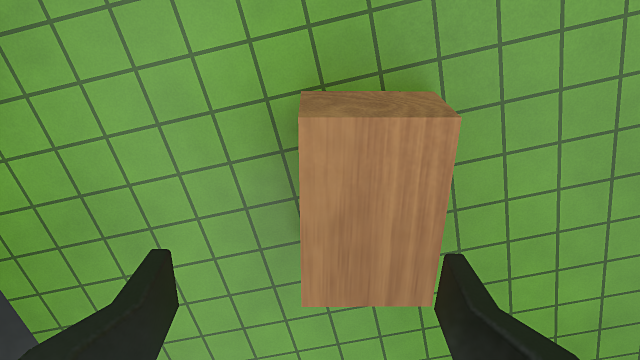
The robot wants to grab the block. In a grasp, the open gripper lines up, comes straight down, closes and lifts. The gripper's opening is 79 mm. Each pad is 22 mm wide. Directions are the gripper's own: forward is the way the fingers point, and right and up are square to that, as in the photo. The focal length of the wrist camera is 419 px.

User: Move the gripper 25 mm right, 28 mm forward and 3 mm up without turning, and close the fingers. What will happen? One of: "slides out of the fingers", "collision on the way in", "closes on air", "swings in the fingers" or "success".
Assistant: closes on air
